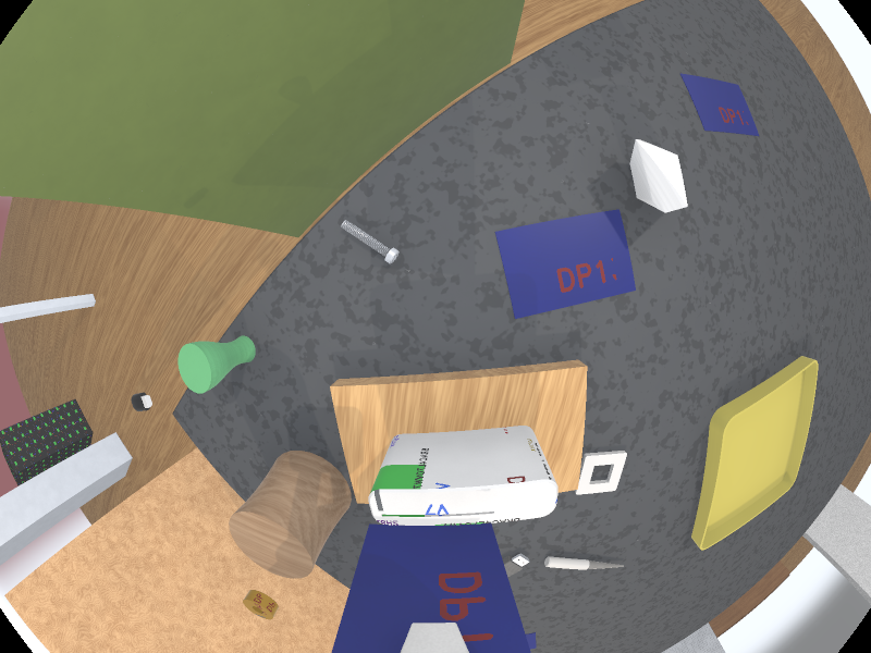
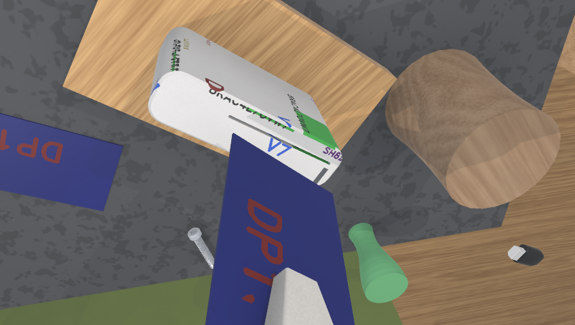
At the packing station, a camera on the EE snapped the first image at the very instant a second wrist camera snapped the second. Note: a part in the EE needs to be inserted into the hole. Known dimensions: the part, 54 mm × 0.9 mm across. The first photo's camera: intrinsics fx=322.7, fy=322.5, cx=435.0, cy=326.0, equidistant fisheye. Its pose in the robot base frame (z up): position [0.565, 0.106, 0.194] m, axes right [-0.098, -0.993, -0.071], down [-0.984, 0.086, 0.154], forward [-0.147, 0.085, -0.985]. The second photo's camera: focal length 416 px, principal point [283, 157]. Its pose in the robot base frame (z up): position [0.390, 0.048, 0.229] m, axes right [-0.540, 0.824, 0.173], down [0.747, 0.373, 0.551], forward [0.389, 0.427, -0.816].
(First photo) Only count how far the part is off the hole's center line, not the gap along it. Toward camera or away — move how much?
4.0 mm away from the camera.
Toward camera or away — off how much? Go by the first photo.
4.0 mm toward the camera.
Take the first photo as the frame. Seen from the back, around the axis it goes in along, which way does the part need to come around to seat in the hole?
Counterclockwise
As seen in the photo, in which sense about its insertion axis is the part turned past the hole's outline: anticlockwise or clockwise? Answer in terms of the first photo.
clockwise
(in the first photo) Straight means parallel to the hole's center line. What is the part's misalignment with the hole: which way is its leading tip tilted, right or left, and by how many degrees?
Left, 4 degrees
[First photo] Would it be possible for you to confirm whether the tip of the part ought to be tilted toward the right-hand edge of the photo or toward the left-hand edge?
It ought to be tilted toward the right-hand edge.
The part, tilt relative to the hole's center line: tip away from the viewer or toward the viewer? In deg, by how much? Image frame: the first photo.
away, 8 degrees
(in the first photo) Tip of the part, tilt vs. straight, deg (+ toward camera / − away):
-8°
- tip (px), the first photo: [430, 526]
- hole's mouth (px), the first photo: [437, 515]
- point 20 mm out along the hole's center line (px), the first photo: [433, 544]
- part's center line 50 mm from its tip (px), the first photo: [430, 610]
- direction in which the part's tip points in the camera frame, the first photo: [-0.01, -0.01, 1.00]
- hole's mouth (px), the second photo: [282, 141]
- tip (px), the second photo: [285, 165]
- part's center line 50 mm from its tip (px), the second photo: [288, 259]
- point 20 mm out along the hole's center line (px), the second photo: [291, 167]
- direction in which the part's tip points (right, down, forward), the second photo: [-0.02, -0.60, 0.80]
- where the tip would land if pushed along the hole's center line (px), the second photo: [280, 150]
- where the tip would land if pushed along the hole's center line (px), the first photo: [432, 509]
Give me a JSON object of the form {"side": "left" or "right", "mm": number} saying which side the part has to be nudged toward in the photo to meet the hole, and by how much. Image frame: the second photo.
{"side": "right", "mm": 2.1}
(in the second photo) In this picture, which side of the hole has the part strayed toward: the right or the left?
It has strayed toward the left.
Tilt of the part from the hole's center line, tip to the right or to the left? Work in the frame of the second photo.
right
